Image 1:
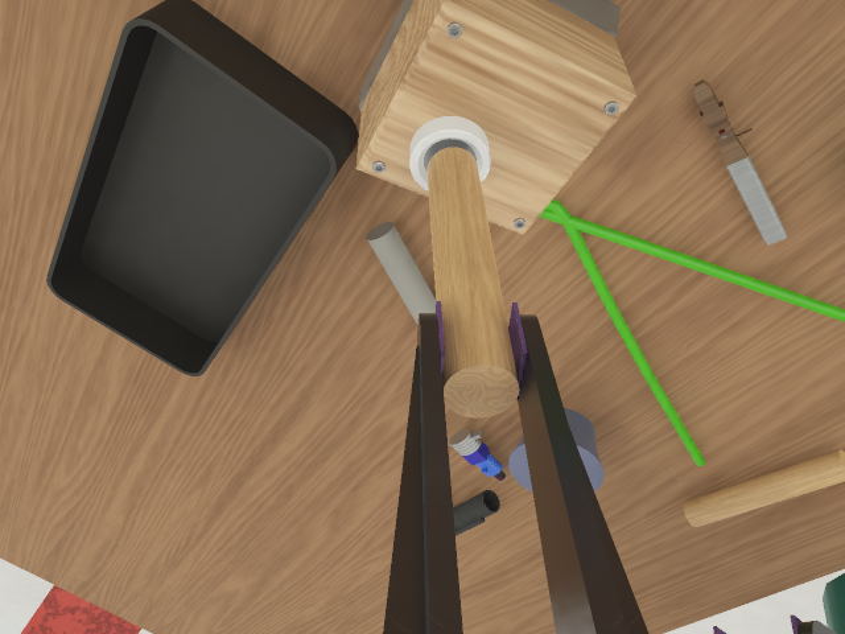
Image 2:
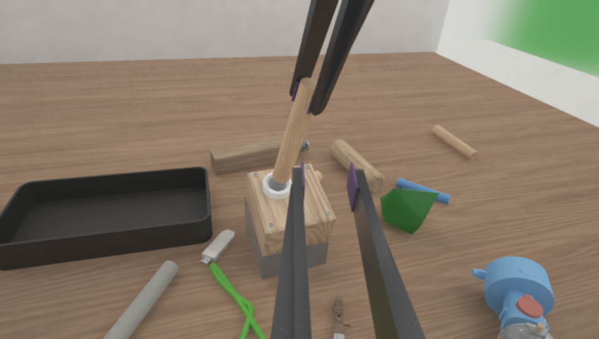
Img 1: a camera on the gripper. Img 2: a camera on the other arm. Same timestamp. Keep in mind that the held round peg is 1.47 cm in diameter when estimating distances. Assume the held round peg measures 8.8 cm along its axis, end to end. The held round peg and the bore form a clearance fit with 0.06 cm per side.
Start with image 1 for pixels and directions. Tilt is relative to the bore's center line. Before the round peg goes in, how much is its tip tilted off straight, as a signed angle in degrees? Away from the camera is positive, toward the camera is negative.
+8°
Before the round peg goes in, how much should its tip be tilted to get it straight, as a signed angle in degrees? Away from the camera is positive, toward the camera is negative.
-8°
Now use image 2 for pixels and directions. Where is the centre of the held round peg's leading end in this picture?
(280, 176)
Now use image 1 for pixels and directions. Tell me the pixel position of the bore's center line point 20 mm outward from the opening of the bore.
(452, 208)
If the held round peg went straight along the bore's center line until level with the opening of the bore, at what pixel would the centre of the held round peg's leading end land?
(451, 157)
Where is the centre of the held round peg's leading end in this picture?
(452, 170)
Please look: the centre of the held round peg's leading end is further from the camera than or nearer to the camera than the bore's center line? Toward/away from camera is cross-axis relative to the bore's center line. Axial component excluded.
nearer
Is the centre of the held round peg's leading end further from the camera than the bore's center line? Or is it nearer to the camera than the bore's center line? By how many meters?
nearer, 0.0025 m
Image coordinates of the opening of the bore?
(450, 164)
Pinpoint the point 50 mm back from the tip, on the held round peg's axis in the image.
(465, 273)
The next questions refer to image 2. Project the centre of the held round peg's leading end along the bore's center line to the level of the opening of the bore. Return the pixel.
(280, 181)
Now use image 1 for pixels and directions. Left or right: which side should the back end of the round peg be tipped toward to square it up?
Left
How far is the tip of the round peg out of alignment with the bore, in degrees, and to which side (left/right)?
2 degrees, left
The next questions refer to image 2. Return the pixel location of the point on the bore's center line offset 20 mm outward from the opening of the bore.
(280, 166)
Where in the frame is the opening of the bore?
(277, 182)
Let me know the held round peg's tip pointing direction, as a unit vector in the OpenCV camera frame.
[-0.26, 0.70, 0.66]
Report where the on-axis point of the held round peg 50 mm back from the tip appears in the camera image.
(296, 129)
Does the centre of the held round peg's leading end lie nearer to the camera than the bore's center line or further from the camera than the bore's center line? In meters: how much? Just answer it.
further, 0.0017 m
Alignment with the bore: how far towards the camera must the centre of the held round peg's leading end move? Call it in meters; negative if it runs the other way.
+0.0017
